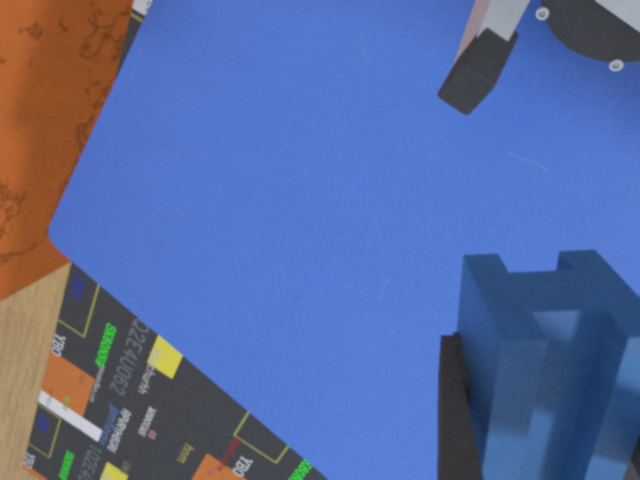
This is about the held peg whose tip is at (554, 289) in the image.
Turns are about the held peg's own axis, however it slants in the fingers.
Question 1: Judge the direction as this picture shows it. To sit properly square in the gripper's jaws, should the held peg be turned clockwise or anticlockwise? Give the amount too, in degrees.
4 degrees clockwise
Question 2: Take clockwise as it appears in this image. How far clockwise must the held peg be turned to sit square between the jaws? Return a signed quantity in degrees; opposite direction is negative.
+4
